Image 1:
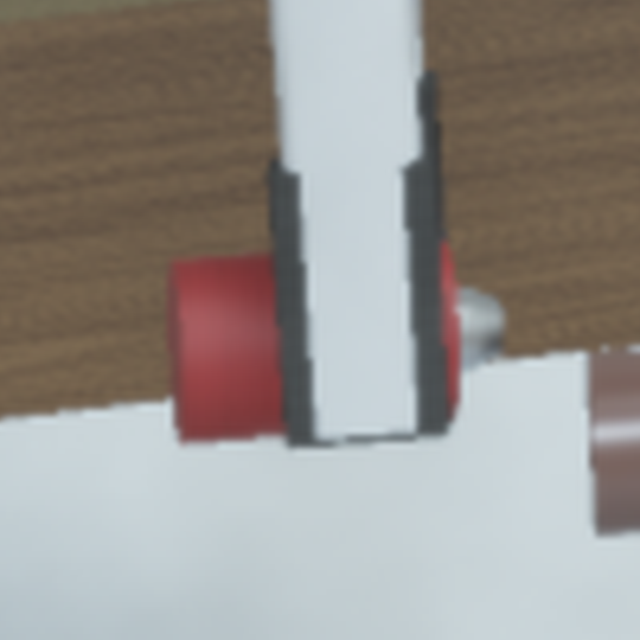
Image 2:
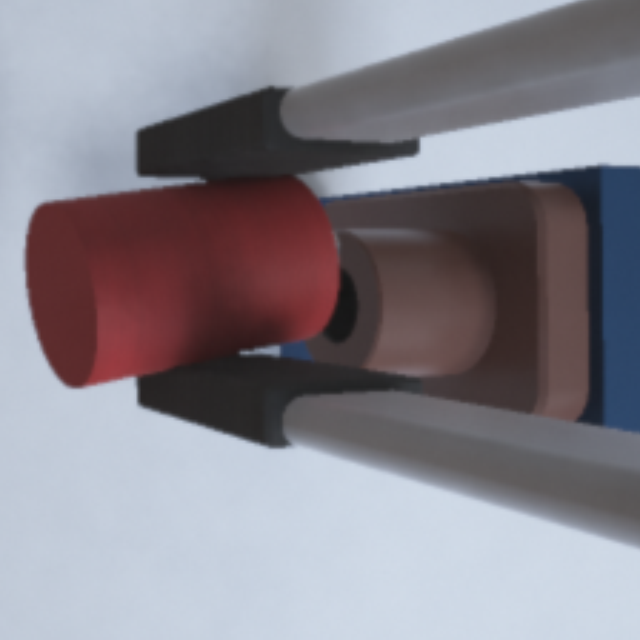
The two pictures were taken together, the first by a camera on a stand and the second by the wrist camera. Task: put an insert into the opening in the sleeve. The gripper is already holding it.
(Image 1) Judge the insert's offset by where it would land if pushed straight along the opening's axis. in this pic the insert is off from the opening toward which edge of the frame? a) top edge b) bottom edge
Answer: a
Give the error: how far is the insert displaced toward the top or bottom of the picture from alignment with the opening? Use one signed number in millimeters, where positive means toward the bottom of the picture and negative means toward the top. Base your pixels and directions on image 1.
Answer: -13.5 mm
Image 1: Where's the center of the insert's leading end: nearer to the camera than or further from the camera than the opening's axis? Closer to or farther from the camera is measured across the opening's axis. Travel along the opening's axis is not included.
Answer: further
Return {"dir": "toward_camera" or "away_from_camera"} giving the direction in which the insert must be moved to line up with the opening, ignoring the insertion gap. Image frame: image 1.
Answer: {"dir": "toward_camera"}
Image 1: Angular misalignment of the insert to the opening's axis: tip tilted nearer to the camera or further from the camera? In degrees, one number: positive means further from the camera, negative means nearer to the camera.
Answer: +9
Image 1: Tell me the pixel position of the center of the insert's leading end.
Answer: [499, 327]
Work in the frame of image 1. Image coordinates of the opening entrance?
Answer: [589, 445]
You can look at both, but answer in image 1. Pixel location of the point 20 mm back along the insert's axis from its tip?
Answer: [313, 341]
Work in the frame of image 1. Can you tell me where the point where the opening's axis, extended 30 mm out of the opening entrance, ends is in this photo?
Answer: [307, 467]
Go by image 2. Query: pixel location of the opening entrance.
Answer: [335, 304]
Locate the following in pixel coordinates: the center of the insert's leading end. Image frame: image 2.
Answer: [325, 249]
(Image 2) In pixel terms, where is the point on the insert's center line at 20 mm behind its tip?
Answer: [179, 274]
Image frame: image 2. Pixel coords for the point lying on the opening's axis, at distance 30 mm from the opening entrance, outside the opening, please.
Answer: [127, 309]
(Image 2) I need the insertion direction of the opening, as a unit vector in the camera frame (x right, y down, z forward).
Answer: [0.92, 0.00, 0.39]
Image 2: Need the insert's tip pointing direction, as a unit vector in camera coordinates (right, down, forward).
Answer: [0.89, -0.14, 0.44]
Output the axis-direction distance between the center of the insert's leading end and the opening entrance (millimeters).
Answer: 9.0
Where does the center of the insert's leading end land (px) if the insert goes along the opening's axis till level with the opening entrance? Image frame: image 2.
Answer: [387, 249]
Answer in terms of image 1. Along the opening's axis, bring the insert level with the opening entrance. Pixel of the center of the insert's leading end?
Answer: [582, 321]
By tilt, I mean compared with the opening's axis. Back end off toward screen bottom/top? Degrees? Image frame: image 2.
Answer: Toward screen bottom, 8°
